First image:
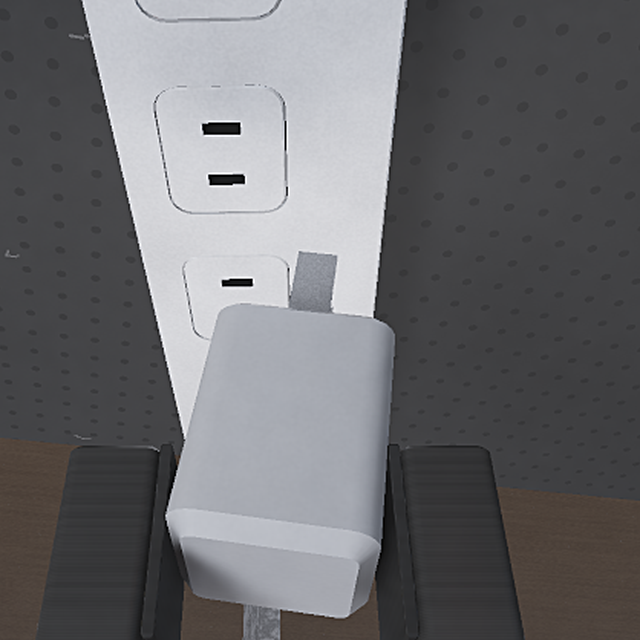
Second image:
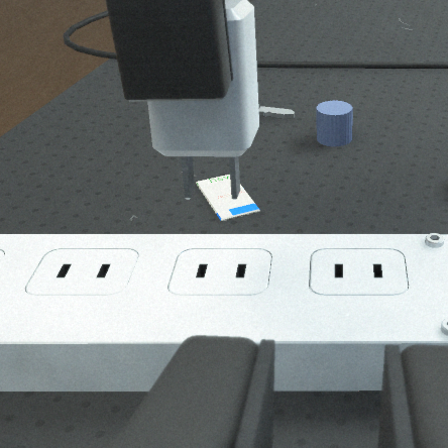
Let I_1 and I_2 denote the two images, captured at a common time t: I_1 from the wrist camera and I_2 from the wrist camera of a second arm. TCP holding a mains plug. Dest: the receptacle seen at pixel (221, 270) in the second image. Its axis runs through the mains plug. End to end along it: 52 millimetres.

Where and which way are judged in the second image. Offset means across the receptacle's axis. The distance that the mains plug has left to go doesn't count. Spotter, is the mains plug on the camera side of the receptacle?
Yes
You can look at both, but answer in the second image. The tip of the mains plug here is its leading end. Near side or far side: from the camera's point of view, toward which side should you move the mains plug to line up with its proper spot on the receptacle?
Far side
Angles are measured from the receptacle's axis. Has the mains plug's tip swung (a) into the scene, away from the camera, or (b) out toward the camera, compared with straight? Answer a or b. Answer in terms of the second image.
b
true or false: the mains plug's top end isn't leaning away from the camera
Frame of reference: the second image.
false
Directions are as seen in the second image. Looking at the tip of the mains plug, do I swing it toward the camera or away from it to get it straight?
Away
